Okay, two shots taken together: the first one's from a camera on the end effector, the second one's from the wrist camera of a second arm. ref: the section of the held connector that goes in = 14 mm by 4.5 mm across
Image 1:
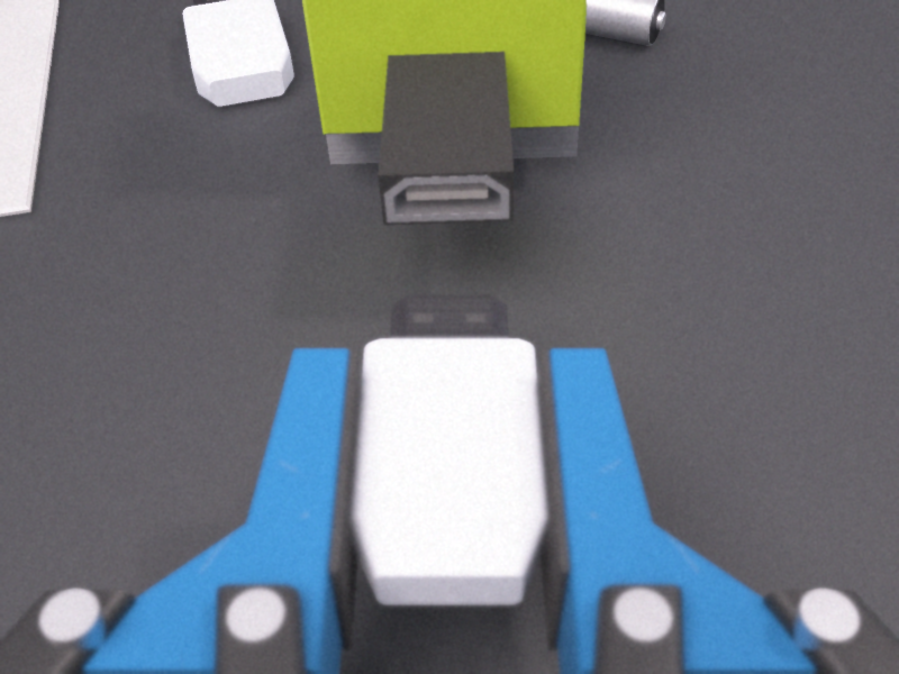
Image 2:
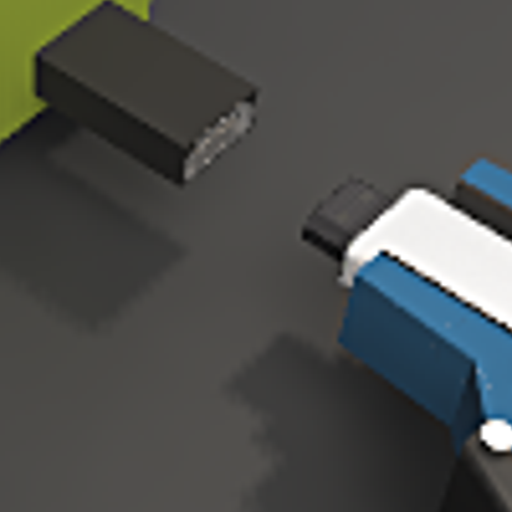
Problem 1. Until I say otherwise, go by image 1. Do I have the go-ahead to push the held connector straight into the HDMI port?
Not yet. Roll the held connector 2° anticlockwise, as seen from its rear end. Then slide it straight in.
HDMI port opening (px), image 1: (447,198)
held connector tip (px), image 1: (449,306)
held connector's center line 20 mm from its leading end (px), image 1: (449,436)
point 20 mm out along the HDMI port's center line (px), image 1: (446,300)
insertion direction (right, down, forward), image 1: [0.00, -0.72, 0.69]
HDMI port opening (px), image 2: (219,137)
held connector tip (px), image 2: (329,203)
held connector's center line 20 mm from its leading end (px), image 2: (438,270)
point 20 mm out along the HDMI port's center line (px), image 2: (323,201)
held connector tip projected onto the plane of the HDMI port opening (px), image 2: (220,136)
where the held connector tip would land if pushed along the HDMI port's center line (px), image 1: (449,198)

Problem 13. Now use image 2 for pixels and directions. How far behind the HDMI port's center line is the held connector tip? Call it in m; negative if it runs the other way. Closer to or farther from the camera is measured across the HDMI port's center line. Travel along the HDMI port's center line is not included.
0.0002

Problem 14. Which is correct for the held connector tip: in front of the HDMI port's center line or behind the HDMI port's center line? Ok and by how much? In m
0.0002 m behind
